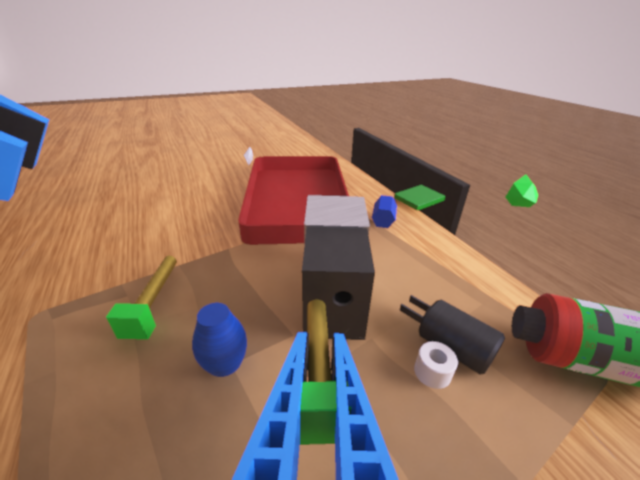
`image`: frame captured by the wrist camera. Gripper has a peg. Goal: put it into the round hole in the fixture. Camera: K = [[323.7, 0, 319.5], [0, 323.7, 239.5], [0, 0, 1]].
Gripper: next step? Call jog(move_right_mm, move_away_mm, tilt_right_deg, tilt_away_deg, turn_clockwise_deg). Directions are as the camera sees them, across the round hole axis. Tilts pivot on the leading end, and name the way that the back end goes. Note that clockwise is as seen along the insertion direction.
jog(16.2, 3.0, -4, 7, 0)

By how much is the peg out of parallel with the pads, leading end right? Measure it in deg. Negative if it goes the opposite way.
-4
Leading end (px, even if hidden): [316, 306]
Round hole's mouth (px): [343, 298]
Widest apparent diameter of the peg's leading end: 16 px
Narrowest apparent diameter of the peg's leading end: 13 px
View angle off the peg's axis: 39°
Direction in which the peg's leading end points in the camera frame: [-0.04, -0.46, 0.89]
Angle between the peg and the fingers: 8°
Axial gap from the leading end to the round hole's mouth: 0.0095 m
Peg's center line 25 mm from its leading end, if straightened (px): [314, 340]
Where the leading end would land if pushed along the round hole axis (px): [316, 295]
